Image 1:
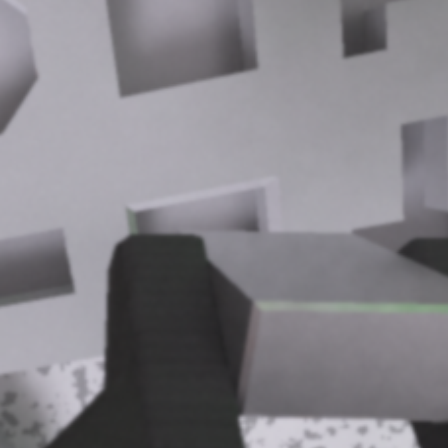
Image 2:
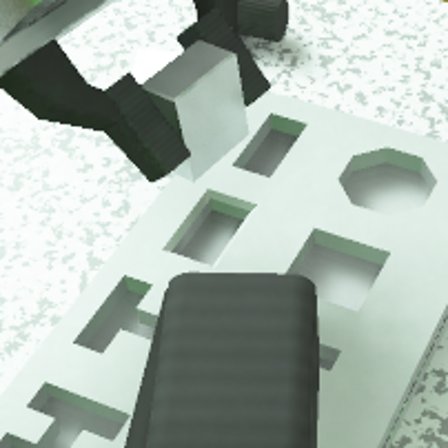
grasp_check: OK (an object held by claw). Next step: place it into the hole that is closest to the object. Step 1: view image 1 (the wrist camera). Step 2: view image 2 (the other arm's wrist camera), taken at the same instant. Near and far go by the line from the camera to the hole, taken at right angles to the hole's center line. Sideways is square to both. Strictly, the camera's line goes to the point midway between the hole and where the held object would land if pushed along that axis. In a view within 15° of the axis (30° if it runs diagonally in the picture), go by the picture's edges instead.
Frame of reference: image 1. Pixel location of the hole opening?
(206, 235)
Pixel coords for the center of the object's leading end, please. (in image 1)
(255, 273)
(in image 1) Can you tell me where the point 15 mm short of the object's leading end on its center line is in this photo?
(302, 311)
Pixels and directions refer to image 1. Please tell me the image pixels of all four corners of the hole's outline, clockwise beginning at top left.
(136, 212), (269, 187), (275, 257), (146, 281)
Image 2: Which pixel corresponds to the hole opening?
(211, 227)
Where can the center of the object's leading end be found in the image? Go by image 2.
(205, 151)
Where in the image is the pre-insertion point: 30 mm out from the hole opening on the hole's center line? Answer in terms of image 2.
(202, 156)
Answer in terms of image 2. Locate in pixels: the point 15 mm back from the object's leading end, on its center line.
(196, 111)
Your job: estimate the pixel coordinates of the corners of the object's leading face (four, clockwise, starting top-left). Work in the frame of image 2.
(162, 167), (215, 123), (246, 136), (193, 182)
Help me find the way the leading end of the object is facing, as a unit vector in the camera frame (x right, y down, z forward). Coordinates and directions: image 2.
[0.06, 0.64, 0.77]
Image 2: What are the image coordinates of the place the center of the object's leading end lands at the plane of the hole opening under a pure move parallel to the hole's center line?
(213, 223)
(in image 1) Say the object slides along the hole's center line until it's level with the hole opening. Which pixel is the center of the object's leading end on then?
(196, 236)
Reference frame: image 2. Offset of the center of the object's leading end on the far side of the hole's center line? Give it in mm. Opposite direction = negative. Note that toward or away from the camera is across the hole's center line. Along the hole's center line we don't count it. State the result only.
+2
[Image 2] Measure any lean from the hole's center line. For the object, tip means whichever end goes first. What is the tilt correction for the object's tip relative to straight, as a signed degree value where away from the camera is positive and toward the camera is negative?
+3°
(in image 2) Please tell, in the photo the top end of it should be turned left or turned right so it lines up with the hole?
right
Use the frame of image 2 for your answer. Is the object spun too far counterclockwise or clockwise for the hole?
Clockwise
